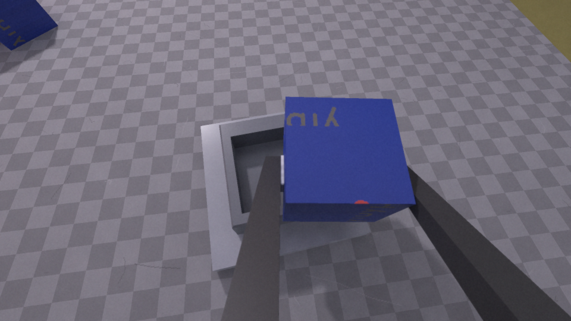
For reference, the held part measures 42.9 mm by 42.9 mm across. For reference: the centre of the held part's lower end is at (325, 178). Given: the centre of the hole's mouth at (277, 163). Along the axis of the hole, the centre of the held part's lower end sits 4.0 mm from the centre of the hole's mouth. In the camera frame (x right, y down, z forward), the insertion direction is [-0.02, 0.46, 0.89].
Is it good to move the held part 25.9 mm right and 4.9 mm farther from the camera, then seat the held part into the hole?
Not yet. That move goes the wrong way. Tilt the held part's back end 3.0° farther from the camera, pivoting on its leading end. Turn it 13.1° counterclockwise, as seen from its back end. Move the held part 25.9 mm left and 4.9 mm farther from the camera. Then slide it straight in.
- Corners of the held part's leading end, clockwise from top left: (283, 140), (361, 141), (374, 222), (282, 221)
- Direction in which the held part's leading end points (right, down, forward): [-0.03, 0.41, 0.91]
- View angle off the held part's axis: 22.5°
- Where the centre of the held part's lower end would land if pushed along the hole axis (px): (324, 181)
